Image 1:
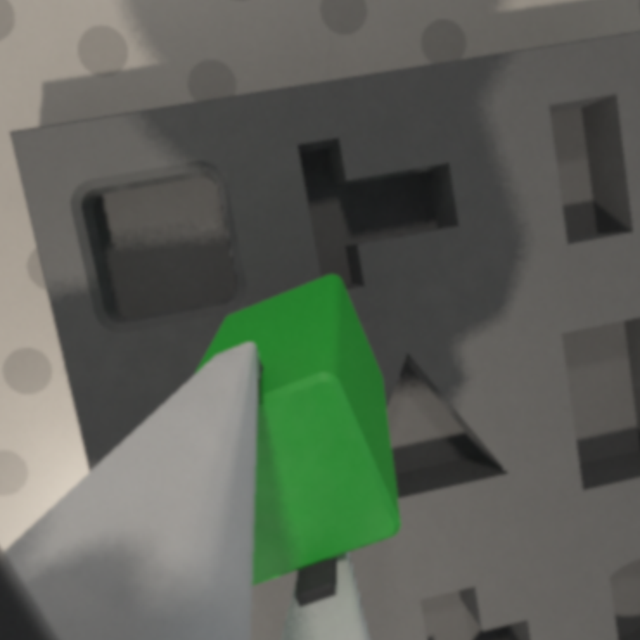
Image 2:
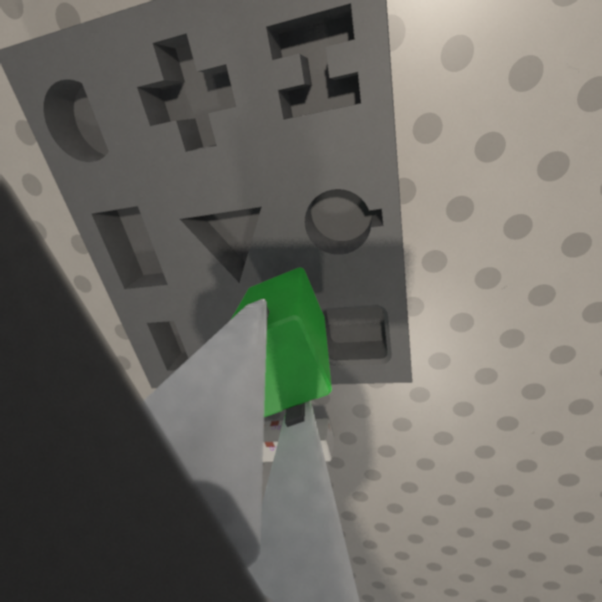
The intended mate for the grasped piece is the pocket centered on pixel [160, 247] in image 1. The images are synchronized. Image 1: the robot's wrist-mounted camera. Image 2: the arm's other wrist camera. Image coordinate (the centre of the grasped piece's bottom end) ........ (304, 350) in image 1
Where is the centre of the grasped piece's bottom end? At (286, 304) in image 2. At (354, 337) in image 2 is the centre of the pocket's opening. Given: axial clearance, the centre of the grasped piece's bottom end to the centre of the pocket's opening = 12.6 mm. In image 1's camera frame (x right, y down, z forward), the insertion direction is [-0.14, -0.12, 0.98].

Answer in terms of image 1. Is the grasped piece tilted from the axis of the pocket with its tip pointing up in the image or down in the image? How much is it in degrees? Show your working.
Tip at (304, 350)
50 mm back along its center line: (287, 446)
If it were straight, that would be at (337, 390)
The difference has a component of 56.1 px down in the image
At about 6.04 px/mm, that's 56.1 / 6.04 = 9.3 mm
Its tail end leans asin(9.3 / 50) = 11° that way, so its tip points up in the image
Answer: 11° up

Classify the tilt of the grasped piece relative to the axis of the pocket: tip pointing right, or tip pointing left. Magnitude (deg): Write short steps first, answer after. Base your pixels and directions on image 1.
Tip at (304, 350)
50 mm back along its center line: (287, 446)
If it were straight, that would be at (337, 390)
The difference has a component of 49.0 px left
At about 6.12 px/mm, that's 49.0 / 6.12 = 8.0 mm
Its tail end leans asin(8.0 / 50) = 9° that way, so its tip points right
Answer: 9° right

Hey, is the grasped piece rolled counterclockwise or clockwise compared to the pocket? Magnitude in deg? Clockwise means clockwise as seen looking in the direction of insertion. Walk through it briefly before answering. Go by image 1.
Across its tip, its midline runs from (251, 371) to (358, 329)
Matched to the pocket, that would run from (246, 359) to (361, 341)
So it's rolled about 13° counterclockwise
Answer: 13° counterclockwise

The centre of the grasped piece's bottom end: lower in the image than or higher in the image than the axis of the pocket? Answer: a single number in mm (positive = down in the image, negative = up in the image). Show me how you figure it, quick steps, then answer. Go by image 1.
Tip at (304, 350), pocket at (160, 247)
Gap along the axis ≈ 12.6 mm
Pushed straight in, it lands at (298, 343)
Its miss has a component of 97.4 px down in the image
Scale that way ≈ 4.23 px/mm
Offset = 97.4 / 4.23 = 23.0 mm
Answer: 23.0

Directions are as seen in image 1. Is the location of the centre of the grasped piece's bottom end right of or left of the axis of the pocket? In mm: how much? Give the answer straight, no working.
32.0 mm right

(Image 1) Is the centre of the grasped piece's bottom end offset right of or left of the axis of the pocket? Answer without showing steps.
Right
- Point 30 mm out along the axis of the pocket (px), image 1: (149, 247)
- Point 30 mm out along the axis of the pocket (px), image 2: (349, 374)
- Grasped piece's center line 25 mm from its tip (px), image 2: (282, 323)
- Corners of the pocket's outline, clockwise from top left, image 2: (318, 312), (383, 307), (388, 360), (328, 363)
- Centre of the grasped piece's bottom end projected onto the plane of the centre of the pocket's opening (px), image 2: (291, 292)
